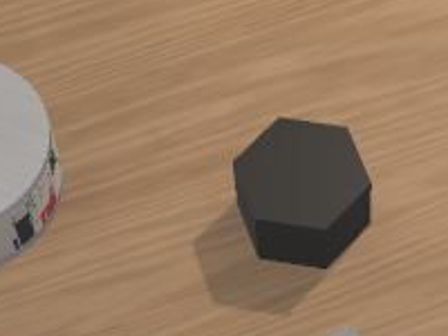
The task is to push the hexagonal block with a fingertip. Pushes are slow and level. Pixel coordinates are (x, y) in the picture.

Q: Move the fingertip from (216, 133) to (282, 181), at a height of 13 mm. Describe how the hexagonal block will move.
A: It slides along with almost no turn.
